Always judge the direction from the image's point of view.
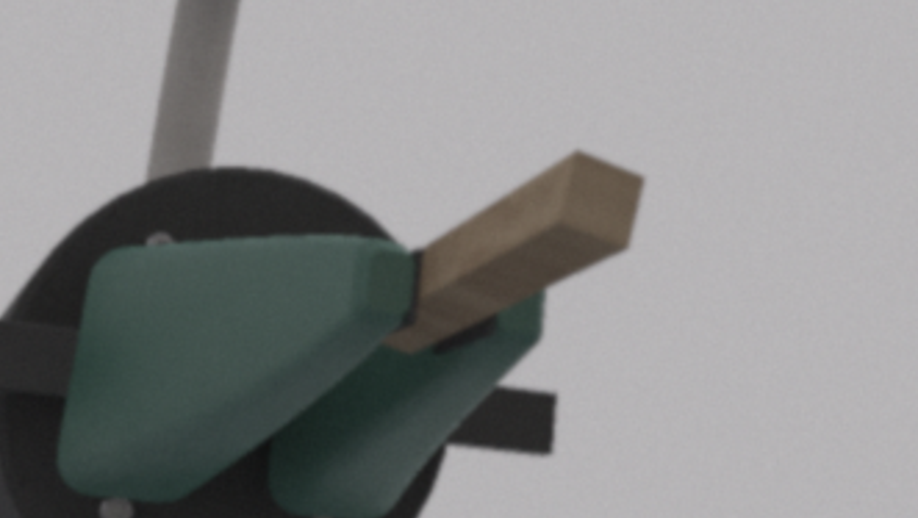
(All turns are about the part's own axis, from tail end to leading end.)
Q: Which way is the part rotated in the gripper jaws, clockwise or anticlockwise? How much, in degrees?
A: clockwise, 11°
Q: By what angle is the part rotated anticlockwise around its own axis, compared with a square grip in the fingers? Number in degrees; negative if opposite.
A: -11
